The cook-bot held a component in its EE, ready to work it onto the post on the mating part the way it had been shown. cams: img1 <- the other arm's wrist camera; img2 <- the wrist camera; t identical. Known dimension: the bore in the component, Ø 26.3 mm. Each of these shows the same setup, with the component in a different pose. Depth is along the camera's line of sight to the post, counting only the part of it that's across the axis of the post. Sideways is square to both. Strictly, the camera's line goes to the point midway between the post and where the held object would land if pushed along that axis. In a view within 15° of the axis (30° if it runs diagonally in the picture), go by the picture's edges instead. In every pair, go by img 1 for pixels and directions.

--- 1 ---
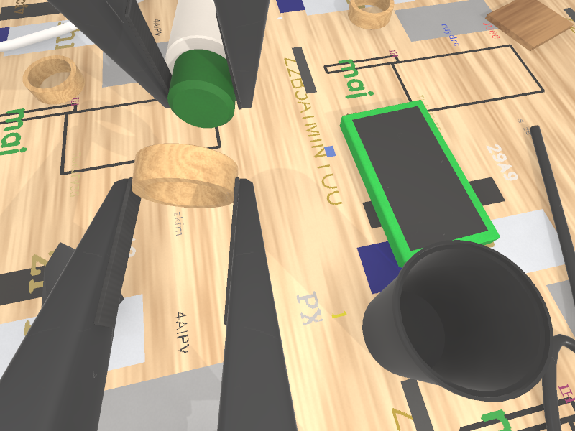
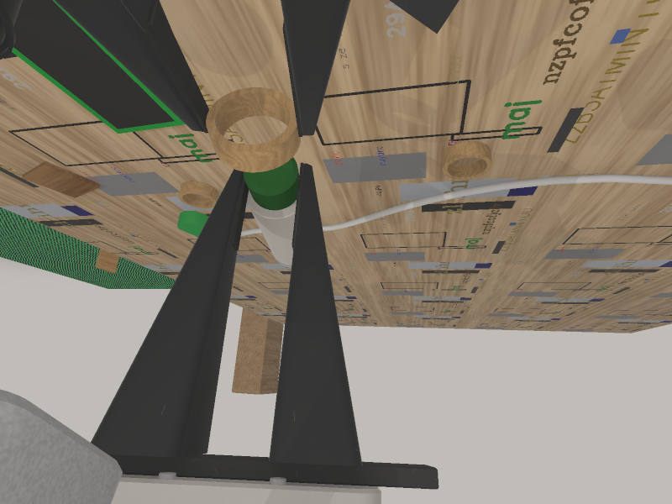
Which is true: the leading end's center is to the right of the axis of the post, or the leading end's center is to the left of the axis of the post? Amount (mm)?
left, 1.4 mm

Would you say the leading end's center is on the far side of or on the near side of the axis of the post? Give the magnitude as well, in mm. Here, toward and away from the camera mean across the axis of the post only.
near side, 3.5 mm

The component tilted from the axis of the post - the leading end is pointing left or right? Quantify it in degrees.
left, 3°

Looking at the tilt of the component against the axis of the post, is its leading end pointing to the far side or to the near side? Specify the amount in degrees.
near side, 11°

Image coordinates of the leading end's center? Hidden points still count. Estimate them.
(189,164)

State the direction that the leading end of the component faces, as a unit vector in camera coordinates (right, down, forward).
[0.01, -0.97, 0.24]

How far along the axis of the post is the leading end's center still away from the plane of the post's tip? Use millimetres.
27.2 mm

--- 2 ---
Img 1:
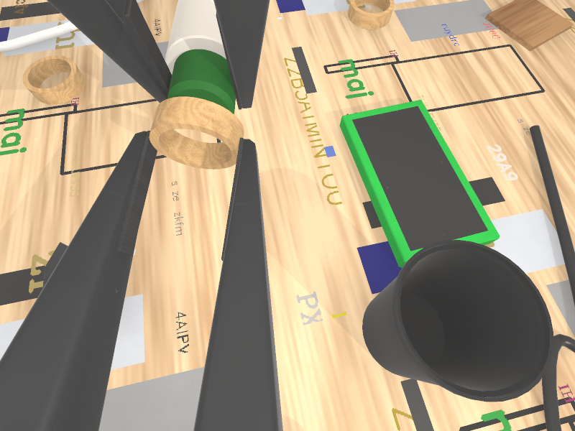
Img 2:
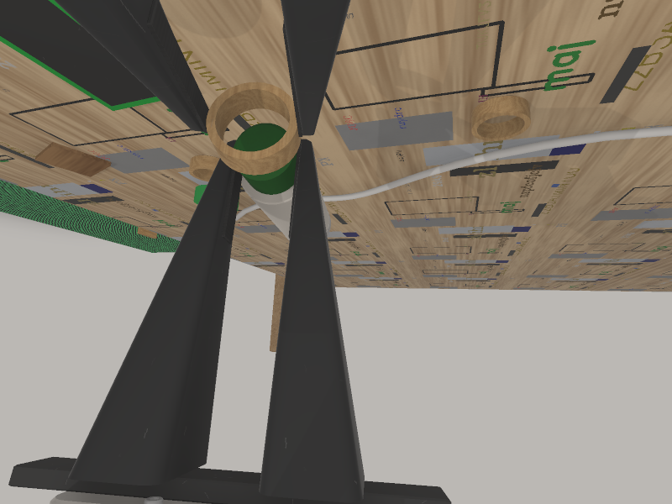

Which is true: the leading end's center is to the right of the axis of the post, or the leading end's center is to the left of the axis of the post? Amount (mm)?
right, 0.7 mm

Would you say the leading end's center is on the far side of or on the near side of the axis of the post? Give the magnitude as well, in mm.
far side, 2.0 mm

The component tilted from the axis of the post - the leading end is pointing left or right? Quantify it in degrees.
right, 3°

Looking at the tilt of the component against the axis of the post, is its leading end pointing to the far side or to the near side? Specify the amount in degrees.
near side, 8°

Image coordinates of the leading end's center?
(201,124)

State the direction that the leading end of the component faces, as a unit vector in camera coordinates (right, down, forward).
[0.09, -0.95, 0.31]

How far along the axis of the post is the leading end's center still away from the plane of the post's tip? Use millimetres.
5.2 mm

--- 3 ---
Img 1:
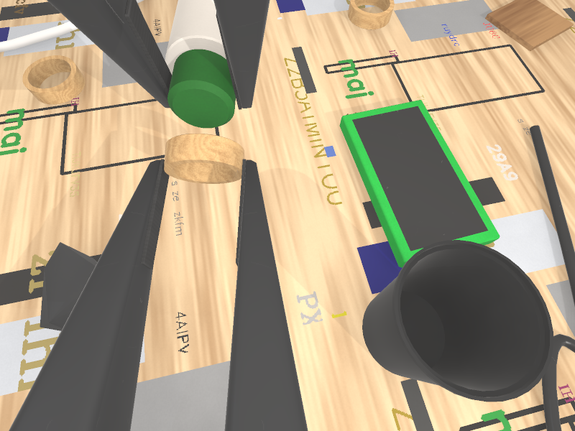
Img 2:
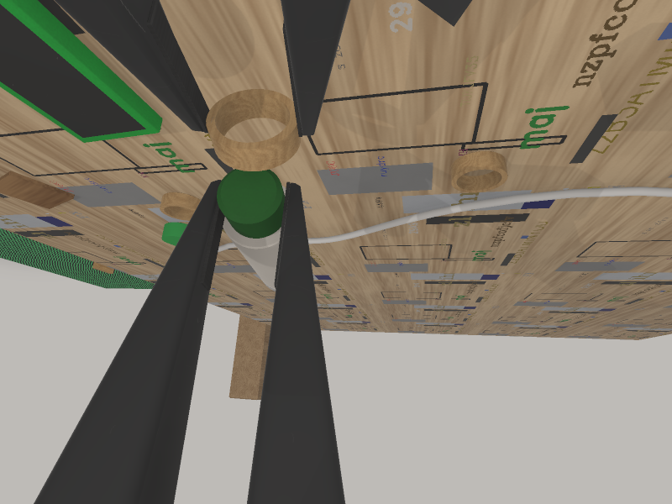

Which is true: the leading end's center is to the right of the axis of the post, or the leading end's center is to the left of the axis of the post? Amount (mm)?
right, 3.9 mm

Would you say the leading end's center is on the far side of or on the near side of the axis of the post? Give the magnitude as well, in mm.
far side, 18.9 mm

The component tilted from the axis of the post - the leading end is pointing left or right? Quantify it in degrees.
left, 5°

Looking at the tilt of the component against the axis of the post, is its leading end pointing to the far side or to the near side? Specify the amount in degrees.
near side, 14°

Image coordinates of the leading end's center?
(206,149)

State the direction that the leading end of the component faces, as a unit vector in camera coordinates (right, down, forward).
[-0.01, -0.98, 0.18]

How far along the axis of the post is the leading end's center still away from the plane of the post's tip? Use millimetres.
4.1 mm

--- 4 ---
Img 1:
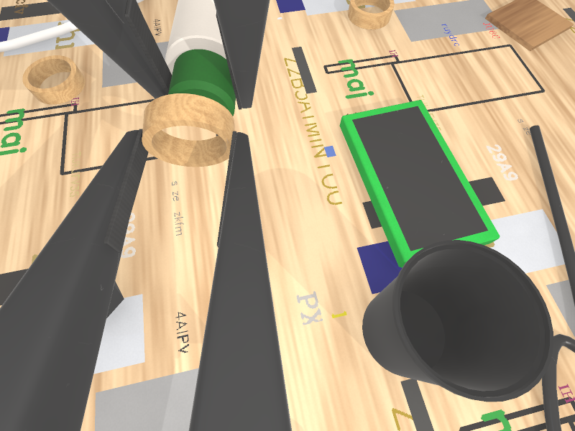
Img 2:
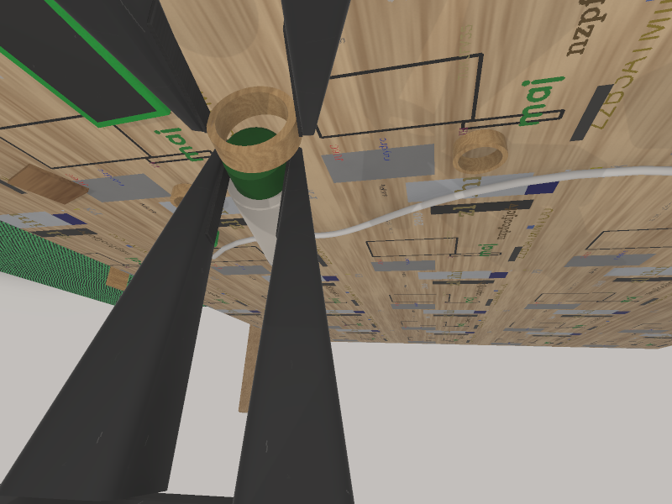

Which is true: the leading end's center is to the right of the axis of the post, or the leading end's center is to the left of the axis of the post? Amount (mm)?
left, 3.0 mm

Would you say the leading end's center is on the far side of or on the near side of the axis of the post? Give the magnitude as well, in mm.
far side, 2.7 mm

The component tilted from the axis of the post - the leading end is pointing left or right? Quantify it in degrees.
left, 6°

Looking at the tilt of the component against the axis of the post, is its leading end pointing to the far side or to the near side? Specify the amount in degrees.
near side, 5°

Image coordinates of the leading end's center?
(190,121)

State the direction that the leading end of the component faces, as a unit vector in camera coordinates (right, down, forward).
[-0.07, -0.95, 0.31]

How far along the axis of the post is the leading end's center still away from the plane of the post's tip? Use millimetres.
4.4 mm

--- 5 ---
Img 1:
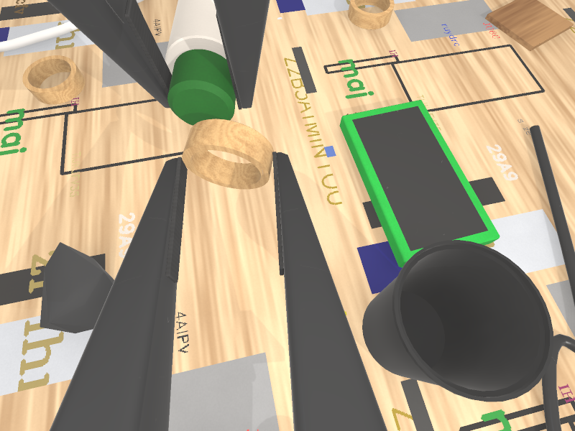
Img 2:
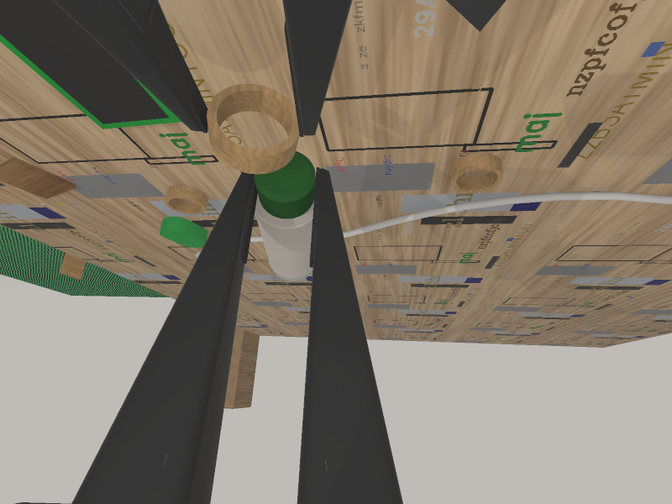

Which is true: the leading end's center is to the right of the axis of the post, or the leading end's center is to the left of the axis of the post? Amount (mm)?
right, 13.0 mm

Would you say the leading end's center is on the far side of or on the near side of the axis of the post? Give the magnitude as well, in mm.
far side, 3.6 mm

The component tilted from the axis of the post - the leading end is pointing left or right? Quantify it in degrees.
right, 8°

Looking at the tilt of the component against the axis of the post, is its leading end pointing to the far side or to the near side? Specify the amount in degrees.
near side, 7°

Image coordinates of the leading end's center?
(232,145)

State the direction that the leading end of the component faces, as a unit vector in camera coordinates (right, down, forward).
[0.16, -0.93, 0.34]

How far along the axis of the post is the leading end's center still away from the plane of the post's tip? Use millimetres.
11.3 mm

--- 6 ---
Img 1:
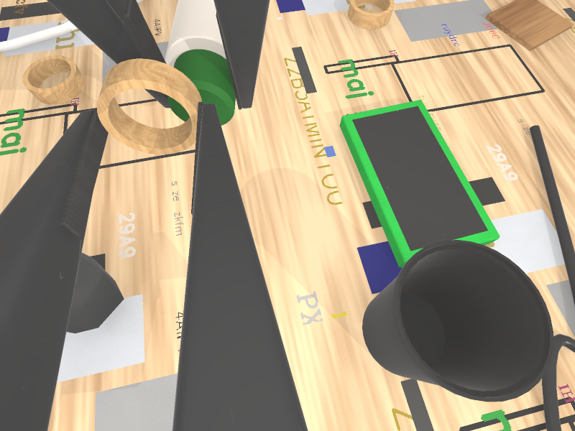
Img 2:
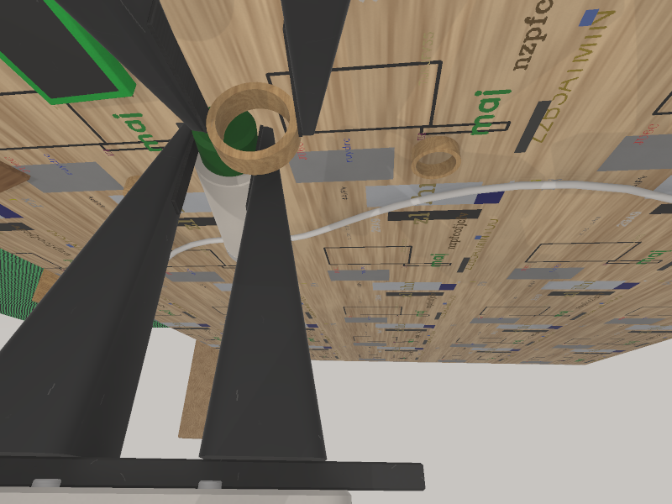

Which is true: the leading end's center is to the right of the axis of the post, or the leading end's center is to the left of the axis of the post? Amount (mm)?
left, 16.0 mm

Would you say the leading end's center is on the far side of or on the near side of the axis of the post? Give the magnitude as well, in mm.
near side, 0.9 mm

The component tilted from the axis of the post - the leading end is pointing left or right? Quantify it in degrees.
left, 3°

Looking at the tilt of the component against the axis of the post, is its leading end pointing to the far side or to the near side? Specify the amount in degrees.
far side, 8°

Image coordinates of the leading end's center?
(155,100)

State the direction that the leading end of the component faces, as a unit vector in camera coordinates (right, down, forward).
[-0.10, -0.85, 0.51]

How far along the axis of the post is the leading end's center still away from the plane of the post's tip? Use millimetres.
2.5 mm
